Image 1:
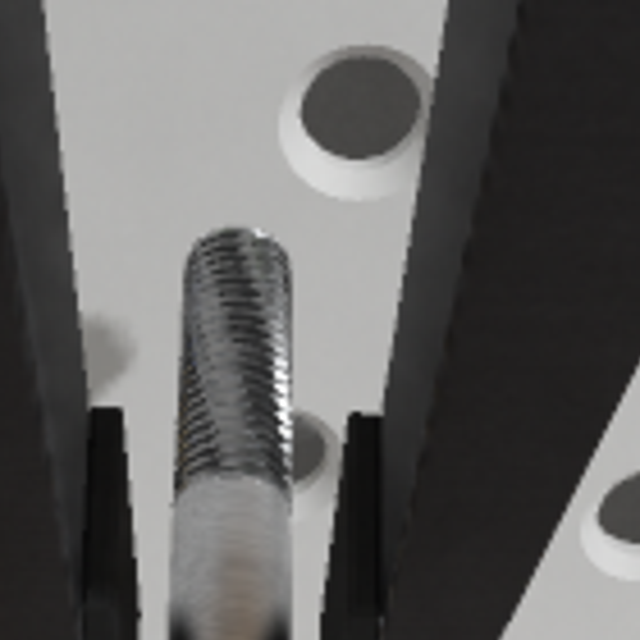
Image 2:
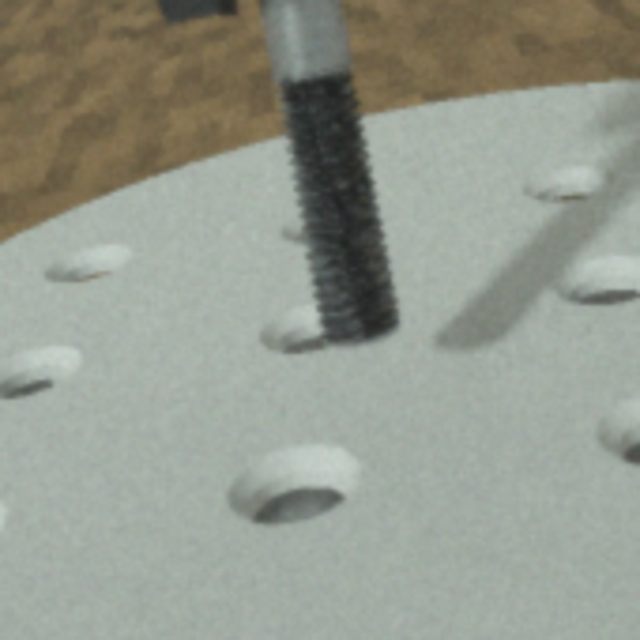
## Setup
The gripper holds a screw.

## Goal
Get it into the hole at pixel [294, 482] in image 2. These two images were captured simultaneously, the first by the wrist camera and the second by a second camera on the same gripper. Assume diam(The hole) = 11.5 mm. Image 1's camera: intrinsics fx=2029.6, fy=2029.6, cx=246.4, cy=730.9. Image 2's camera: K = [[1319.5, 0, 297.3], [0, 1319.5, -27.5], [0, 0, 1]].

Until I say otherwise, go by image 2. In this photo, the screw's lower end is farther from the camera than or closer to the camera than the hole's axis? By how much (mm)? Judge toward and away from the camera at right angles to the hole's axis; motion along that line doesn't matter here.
Farther, 9 mm
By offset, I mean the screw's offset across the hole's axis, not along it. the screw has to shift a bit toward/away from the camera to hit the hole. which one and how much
toward, 9 mm
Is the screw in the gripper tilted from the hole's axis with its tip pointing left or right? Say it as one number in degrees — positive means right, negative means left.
-1
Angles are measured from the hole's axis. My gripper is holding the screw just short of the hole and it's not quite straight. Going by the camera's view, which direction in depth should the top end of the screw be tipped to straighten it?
Toward the camera
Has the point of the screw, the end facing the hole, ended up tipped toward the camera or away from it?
Toward the camera
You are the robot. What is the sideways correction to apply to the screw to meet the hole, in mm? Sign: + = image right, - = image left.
-11 mm
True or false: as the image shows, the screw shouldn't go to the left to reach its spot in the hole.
False
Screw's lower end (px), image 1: (237, 267)
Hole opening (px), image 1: (362, 124)
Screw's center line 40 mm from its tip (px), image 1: (230, 590)
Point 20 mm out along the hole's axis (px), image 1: (375, 234)
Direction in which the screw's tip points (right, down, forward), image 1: [0.01, -0.78, 0.63]
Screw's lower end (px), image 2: (362, 334)
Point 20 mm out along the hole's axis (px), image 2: (258, 319)
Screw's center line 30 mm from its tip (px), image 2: (315, 86)
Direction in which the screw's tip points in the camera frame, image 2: [0.18, 0.98, 0.03]
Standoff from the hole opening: 12 mm
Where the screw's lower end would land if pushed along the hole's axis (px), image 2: (380, 423)
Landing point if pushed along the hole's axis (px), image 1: (236, 204)
